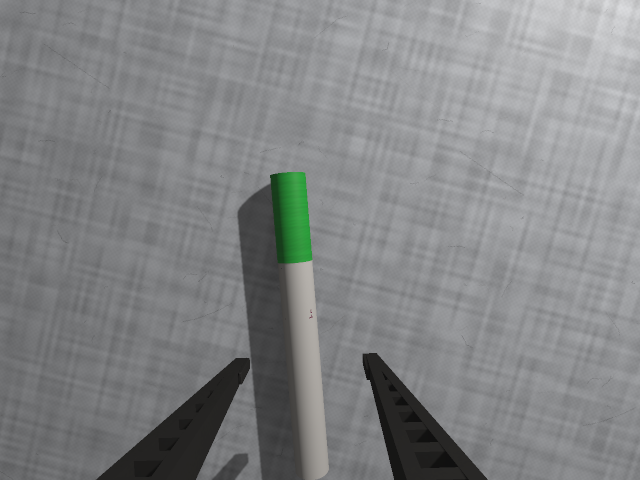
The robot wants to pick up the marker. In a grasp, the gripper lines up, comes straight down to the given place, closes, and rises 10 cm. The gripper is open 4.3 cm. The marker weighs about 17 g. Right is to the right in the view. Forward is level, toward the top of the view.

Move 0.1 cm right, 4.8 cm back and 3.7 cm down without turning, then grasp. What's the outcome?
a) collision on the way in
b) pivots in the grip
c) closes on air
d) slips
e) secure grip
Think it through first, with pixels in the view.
Open fingertips: (267, 432) and (356, 429)
Their height above the table: 0.5 cm
Way in: clear.
The fingers overlap it by 1.1 cm from their tips.
Width at the pads: 1.5 cm
Once gripped, the pads press on it head-on.
Weight: about 17 g
Center of mass: (300, 324), 5.3 cm horizontally from the middle of where it's gripped
The pads can hold that.
Answer: e
